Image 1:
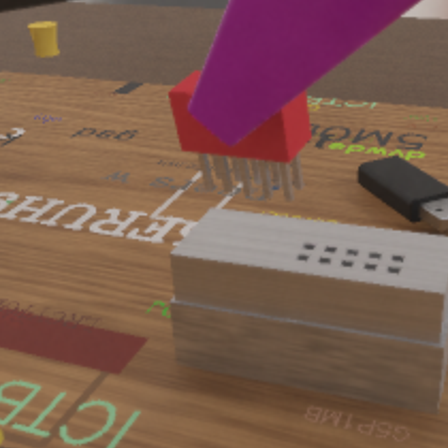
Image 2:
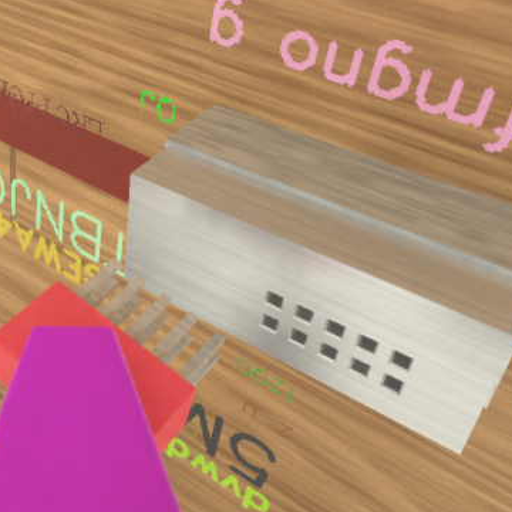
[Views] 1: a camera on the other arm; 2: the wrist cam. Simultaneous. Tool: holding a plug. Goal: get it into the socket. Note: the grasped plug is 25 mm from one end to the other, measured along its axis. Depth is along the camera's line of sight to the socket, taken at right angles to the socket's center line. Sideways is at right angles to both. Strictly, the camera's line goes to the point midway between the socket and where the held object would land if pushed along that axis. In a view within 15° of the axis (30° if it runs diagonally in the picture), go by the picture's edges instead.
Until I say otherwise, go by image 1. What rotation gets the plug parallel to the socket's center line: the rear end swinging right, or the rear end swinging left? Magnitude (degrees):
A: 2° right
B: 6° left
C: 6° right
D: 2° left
C

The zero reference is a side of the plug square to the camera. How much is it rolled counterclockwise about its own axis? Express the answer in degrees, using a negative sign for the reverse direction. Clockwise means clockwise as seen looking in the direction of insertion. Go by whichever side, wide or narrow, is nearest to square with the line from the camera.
-33

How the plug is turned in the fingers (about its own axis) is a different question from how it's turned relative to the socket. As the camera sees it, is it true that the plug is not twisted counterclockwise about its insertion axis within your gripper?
Yes

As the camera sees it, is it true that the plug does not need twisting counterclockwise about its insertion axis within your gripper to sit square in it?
No

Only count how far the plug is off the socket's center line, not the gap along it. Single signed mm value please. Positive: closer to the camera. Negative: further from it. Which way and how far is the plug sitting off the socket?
-9.3

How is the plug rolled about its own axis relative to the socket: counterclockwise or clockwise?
clockwise

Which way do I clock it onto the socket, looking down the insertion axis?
Counterclockwise

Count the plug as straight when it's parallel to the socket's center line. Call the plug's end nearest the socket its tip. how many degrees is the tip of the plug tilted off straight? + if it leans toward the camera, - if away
-6°

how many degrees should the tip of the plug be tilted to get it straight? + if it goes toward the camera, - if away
+6°

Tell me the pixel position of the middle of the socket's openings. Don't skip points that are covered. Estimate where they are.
[349, 257]

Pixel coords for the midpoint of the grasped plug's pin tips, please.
[254, 188]

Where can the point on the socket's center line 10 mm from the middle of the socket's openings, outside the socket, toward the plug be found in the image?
[350, 216]

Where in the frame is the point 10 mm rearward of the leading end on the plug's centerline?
[246, 149]

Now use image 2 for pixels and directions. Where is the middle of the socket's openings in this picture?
[330, 341]

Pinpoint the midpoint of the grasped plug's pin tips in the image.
[165, 307]

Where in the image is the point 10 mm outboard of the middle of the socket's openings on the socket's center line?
[304, 379]

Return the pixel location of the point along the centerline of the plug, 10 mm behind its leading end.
[124, 346]

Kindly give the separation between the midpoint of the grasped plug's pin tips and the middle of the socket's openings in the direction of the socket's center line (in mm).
12.9

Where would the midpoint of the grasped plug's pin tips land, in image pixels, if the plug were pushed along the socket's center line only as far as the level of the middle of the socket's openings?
[205, 267]

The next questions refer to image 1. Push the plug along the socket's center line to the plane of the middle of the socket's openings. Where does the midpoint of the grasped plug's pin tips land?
[256, 238]
